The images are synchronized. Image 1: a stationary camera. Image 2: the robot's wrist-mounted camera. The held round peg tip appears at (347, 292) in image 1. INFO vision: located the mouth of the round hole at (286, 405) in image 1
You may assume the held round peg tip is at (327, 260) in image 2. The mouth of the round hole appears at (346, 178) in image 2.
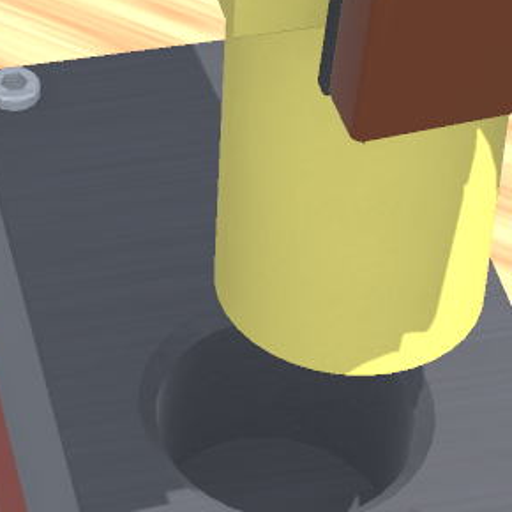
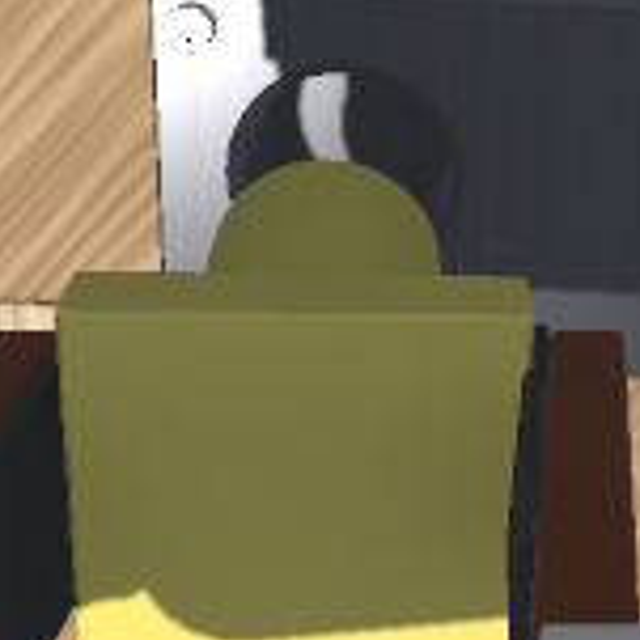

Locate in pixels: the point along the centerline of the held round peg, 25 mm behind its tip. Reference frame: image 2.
(319, 341)
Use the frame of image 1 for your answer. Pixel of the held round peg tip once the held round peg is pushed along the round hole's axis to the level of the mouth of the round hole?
(332, 402)
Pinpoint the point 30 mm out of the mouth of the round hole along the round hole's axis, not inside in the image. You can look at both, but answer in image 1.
(307, 220)
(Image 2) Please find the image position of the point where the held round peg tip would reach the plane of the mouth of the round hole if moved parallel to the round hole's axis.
(342, 213)
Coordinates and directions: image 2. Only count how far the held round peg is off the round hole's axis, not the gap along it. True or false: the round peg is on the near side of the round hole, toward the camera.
False
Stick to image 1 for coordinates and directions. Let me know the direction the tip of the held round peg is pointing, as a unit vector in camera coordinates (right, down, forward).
[0.03, 0.77, 0.63]
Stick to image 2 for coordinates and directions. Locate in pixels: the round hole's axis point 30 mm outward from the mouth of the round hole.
(321, 256)
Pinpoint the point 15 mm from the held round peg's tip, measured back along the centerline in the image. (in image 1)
(356, 188)
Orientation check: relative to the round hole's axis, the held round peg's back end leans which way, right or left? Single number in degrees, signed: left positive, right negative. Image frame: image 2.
-4
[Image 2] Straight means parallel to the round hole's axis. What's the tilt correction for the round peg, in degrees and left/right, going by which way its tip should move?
4° right
